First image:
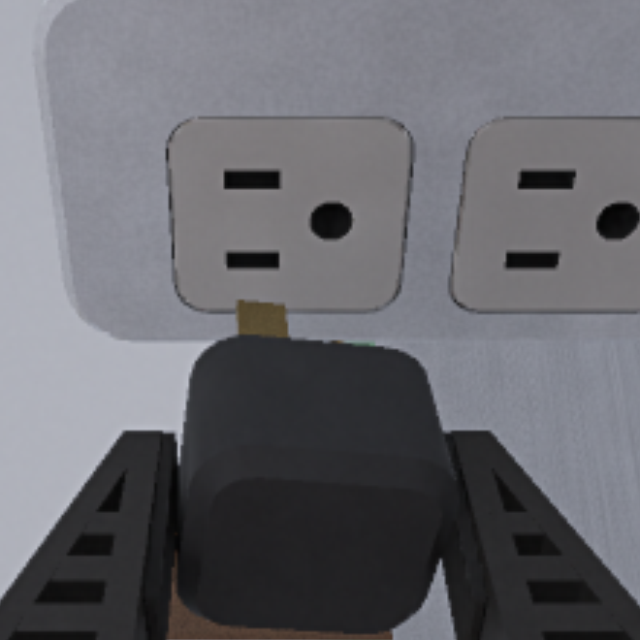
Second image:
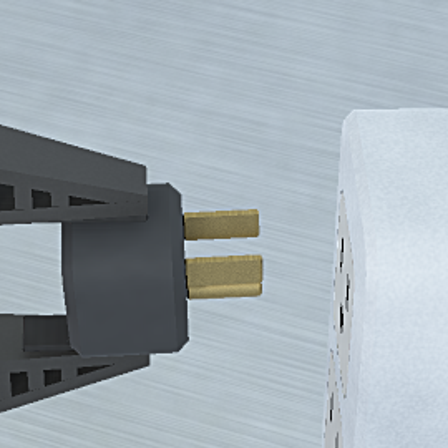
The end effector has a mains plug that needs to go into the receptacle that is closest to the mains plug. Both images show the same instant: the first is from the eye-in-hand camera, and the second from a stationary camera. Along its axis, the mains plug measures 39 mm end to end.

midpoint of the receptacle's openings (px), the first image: [289, 221]
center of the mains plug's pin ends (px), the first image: [291, 348]
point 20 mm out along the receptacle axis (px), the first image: [292, 299]
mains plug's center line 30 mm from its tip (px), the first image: [309, 502]
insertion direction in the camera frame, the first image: [0.00, -0.62, 0.78]
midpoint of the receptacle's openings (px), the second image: [343, 294]
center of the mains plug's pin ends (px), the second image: [261, 263]
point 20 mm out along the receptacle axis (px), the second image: [241, 296]
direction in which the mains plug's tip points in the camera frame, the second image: [1.00, -0.05, 0.00]
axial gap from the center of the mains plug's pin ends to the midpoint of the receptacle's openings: 15.6 mm
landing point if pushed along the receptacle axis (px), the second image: [338, 262]
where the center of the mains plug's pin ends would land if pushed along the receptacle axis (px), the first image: [289, 286]
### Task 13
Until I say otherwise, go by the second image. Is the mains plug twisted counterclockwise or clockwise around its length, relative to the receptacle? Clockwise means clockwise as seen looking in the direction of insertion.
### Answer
clockwise
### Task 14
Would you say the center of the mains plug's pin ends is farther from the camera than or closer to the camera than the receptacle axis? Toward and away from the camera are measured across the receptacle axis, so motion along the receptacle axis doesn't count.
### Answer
farther
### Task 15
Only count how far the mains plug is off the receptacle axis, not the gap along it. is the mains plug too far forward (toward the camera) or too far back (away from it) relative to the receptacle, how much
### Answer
too far back, 8.6 mm
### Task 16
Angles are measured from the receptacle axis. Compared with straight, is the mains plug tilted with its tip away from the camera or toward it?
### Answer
It's tilted with its tip toward the camera.
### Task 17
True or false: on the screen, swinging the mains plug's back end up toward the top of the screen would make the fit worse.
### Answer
False
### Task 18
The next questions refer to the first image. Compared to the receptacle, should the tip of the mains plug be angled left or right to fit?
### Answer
Right.
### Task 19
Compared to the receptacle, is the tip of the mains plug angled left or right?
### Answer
Left.
